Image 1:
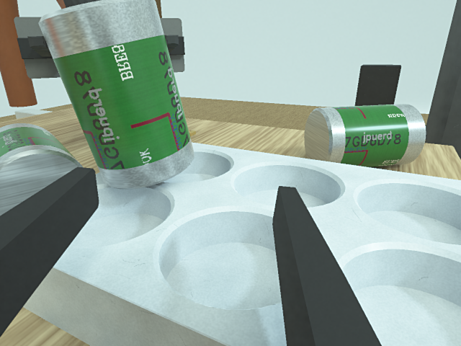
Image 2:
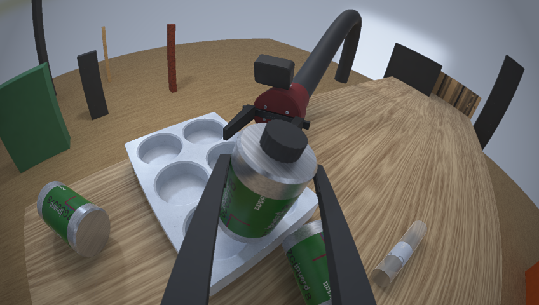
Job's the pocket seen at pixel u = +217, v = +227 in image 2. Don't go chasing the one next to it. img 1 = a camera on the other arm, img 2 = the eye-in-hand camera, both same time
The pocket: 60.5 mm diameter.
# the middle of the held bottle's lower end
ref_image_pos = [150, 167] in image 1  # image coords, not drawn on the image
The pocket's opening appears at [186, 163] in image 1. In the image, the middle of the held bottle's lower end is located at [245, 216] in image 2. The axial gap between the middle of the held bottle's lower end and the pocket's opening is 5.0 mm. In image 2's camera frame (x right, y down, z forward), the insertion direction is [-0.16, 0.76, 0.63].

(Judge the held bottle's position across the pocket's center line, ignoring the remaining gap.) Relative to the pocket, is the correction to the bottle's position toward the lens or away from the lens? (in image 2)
Toward the lens
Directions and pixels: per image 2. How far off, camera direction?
11 mm too far from the camera.
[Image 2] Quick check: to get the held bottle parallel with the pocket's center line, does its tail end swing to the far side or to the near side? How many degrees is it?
far side, 1°
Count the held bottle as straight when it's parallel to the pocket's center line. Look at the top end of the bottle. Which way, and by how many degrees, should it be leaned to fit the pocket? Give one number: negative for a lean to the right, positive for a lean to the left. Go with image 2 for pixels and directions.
+11°
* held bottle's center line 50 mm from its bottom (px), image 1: [123, 84]
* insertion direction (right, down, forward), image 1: [0.02, 0.92, 0.39]
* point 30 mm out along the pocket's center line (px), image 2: [215, 209]
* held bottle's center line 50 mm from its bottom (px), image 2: [262, 183]
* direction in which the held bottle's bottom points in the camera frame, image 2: [-0.34, 0.72, 0.61]
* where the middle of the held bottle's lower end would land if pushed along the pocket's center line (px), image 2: [244, 219]
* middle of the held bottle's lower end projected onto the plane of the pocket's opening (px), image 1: [151, 175]
